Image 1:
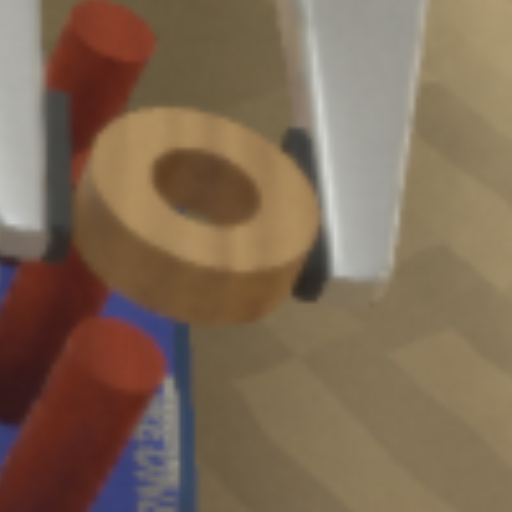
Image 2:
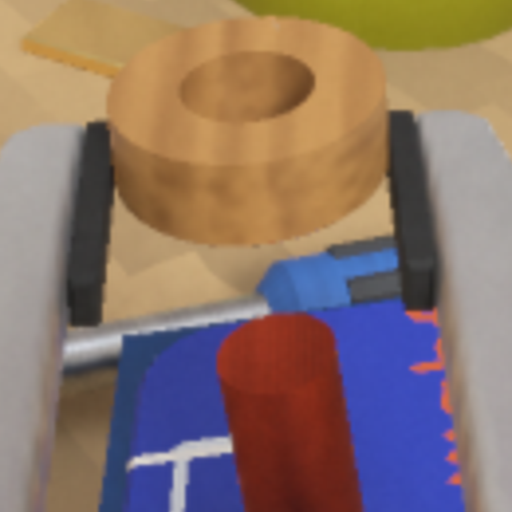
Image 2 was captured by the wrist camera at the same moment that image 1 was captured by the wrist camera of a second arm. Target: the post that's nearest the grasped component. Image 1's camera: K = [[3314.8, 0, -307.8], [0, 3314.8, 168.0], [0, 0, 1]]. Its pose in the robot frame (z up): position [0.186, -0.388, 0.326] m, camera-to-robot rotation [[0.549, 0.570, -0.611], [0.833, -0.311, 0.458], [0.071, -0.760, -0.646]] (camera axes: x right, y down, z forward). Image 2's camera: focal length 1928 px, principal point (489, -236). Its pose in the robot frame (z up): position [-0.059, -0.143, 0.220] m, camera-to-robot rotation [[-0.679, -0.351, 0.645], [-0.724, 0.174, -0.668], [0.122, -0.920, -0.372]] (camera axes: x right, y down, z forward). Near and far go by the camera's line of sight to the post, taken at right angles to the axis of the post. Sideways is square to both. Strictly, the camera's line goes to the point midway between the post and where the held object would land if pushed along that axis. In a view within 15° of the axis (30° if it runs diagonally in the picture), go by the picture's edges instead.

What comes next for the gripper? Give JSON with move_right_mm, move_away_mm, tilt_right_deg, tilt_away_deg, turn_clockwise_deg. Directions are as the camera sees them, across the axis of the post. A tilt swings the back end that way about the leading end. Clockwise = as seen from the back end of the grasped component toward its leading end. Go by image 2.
{"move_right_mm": -0.8, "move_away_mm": -1.9, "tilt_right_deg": -5, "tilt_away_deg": 0, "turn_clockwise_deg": 0}
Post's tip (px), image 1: (119, 353)
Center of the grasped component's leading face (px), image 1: (180, 245)
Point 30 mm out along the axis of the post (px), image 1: (250, 114)
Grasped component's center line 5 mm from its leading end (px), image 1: (198, 204)
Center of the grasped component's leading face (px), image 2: (253, 166)
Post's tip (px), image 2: (276, 352)
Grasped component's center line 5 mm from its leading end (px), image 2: (249, 109)
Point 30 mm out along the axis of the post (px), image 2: (215, 17)
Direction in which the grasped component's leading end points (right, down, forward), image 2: [0.02, 0.93, 0.38]
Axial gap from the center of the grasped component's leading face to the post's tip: 15.8 mm
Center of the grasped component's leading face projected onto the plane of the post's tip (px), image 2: (283, 333)
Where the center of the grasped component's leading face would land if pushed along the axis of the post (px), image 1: (113, 367)
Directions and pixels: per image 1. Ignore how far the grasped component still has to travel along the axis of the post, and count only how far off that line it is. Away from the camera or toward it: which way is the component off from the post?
toward
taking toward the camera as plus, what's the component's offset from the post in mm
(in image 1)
+2.1 mm
